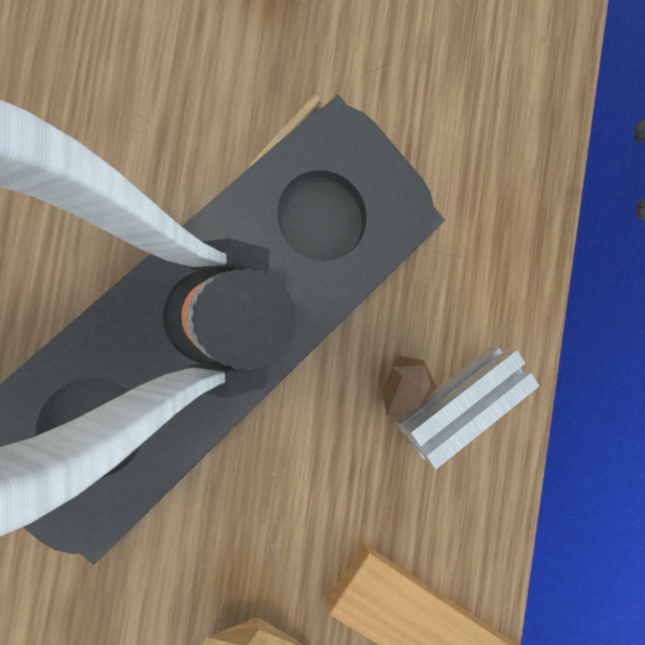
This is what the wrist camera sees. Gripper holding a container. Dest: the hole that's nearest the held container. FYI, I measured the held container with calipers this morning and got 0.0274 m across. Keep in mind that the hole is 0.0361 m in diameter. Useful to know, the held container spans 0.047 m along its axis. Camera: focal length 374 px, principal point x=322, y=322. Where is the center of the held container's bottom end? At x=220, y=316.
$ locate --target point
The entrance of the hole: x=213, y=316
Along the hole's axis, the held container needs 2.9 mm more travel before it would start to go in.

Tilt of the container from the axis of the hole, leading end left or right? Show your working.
Leading end at x=220, y=316
30 mm back along its center line: x=235, y=318
If it were straight, that would be at x=210, y=314
The difference has a component of 25.0 px right
At about 3.49 px/mm, that's 25.0 / 3.49 = 7.2 mm
Its tail end leans asin(7.2 / 30) = 14° that way, so its leading end points left
So: Left
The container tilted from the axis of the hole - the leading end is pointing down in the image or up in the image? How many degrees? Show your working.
Leading end at x=220, y=316
30 mm back along its center line: x=235, y=318
If it were straight, that would be at x=210, y=314
The difference has a component of 3.4 px down in the image
At about 3.39 px/mm, that's 3.4 / 3.39 = 1.0 mm
Its tail end leans asin(1.0 / 30) = 2° that way, so its leading end points up in the image
So: Up, 2°
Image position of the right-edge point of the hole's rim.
x=261, y=316
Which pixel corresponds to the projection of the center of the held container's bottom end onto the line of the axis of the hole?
x=212, y=316
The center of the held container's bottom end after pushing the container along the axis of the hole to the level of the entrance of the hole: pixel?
x=221, y=316
